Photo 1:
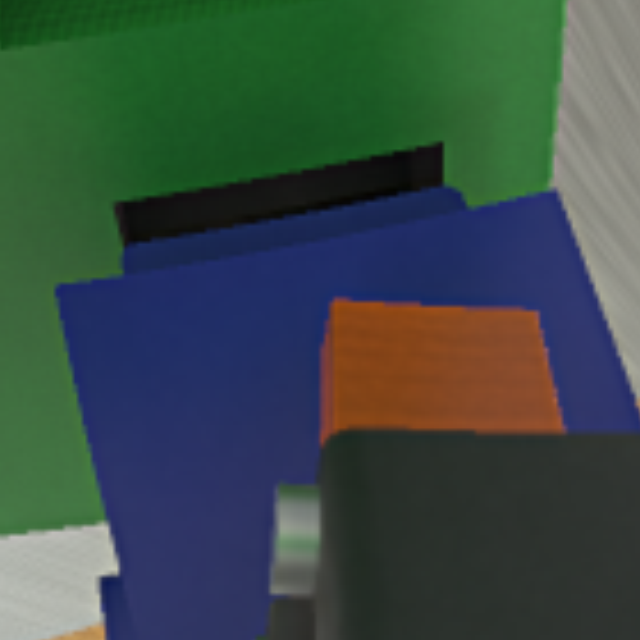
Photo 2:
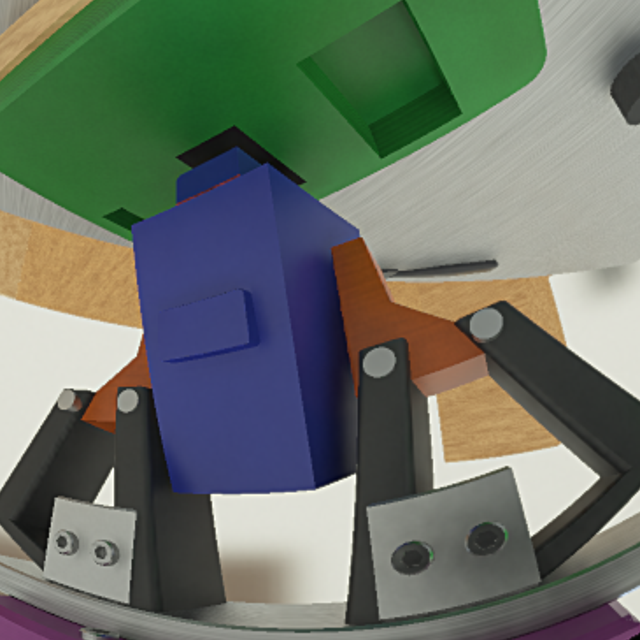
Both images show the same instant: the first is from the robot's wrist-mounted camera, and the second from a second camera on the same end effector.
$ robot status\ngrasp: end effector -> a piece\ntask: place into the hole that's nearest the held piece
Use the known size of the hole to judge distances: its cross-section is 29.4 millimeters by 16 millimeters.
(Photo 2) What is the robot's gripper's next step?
It's lined up and straight, so guide it straight in.
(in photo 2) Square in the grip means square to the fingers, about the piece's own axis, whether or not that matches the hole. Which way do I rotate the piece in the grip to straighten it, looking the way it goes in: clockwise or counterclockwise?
clockwise
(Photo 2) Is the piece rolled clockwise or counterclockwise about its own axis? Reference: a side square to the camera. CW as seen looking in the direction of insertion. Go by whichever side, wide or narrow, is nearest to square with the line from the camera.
Counterclockwise
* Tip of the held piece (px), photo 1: (296, 273)
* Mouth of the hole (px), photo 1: (287, 235)
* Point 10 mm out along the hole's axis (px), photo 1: (311, 318)
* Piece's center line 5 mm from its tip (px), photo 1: (308, 315)
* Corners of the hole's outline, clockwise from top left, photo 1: (111, 202), (443, 141), (441, 259), (141, 317)
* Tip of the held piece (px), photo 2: (247, 188)
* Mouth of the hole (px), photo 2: (245, 171)
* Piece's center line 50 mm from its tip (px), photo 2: (280, 419)
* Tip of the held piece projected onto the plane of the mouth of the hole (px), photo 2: (244, 171)
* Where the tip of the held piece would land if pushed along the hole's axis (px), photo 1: (285, 235)
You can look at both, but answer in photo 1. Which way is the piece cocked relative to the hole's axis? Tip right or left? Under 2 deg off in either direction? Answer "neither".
neither
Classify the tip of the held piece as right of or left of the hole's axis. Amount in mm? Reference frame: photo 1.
Left, 0.1 mm
